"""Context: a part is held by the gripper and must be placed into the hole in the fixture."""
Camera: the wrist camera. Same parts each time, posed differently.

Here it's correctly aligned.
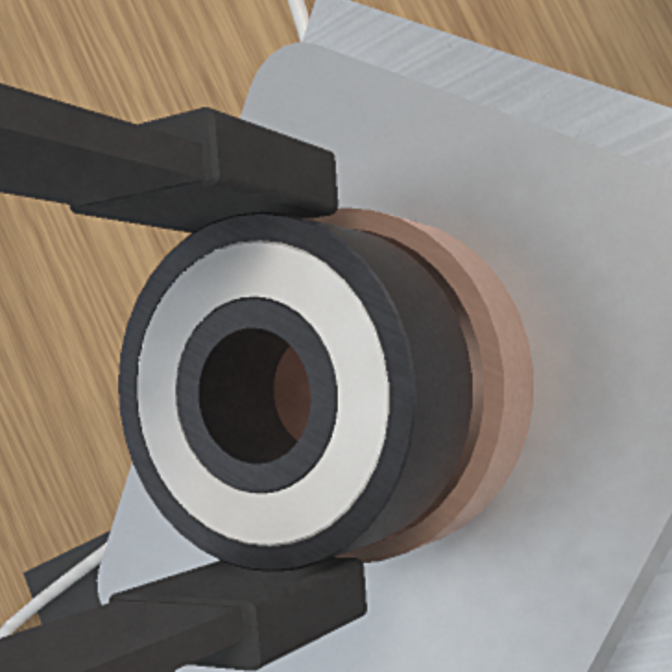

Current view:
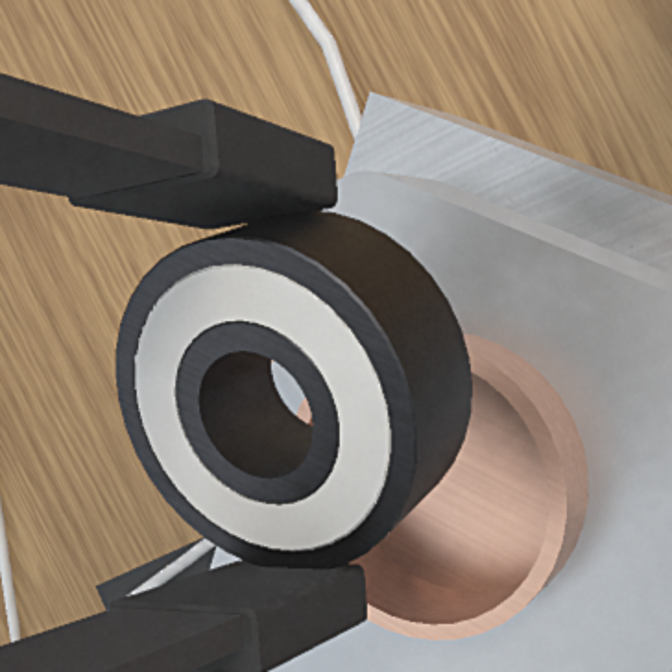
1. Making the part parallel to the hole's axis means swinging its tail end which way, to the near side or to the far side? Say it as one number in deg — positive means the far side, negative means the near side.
-4

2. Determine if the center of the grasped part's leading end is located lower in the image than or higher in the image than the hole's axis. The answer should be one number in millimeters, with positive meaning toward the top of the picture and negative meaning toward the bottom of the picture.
20.9
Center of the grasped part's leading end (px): (322, 373)
